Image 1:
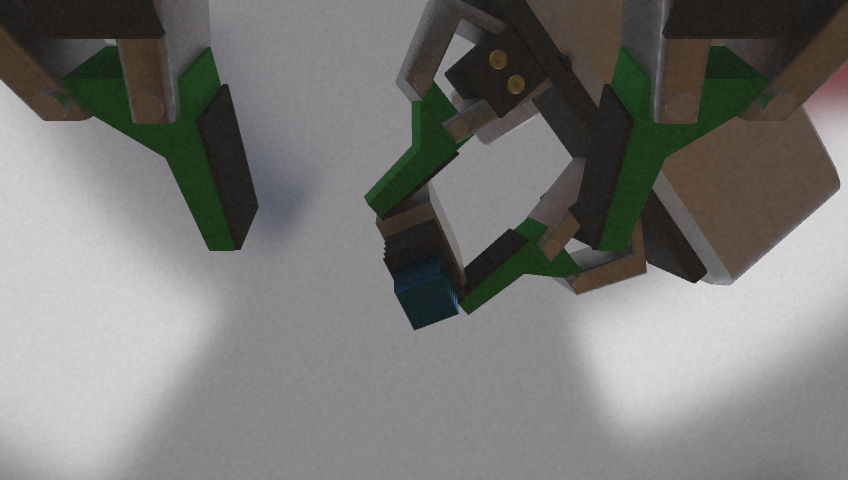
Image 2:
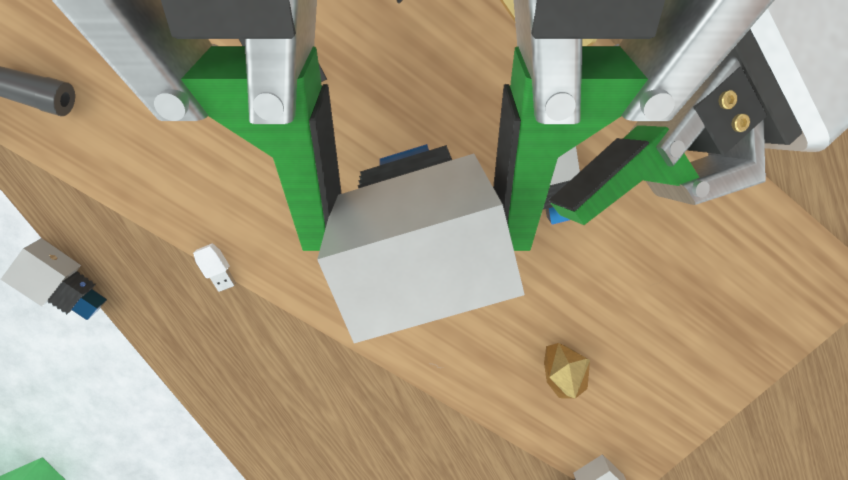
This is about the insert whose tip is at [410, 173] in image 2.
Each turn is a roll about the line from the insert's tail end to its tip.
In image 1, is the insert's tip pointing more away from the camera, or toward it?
Toward
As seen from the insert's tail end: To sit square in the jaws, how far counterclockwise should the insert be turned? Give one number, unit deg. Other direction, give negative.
-16
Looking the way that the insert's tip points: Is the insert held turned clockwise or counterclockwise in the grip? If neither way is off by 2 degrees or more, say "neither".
Counterclockwise
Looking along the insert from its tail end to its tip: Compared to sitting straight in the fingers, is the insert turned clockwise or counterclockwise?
Counterclockwise
